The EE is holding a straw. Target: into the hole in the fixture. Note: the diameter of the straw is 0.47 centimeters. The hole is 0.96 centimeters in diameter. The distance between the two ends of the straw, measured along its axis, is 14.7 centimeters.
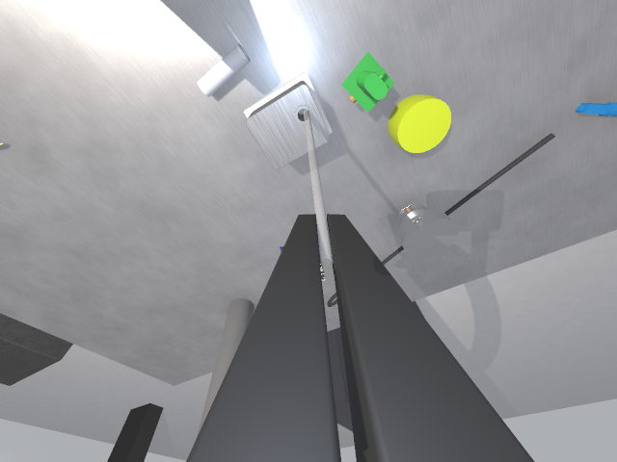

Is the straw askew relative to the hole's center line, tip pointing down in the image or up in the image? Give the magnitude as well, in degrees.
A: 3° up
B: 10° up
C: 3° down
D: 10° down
B
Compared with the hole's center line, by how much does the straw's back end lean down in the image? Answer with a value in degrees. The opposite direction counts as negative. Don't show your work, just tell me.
10
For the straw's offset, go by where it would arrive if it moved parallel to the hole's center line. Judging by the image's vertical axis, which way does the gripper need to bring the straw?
Down
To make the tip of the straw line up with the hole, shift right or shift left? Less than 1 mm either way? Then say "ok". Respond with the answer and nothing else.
left
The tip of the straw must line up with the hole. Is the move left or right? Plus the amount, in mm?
left, 2.4 mm
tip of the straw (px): [306, 112]
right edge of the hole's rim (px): [309, 115]
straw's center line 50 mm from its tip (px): [310, 141]
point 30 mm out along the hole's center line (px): [305, 123]
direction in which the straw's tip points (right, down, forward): [-0.02, -0.72, 0.69]
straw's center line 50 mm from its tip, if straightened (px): [310, 127]
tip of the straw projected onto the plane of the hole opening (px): [306, 111]
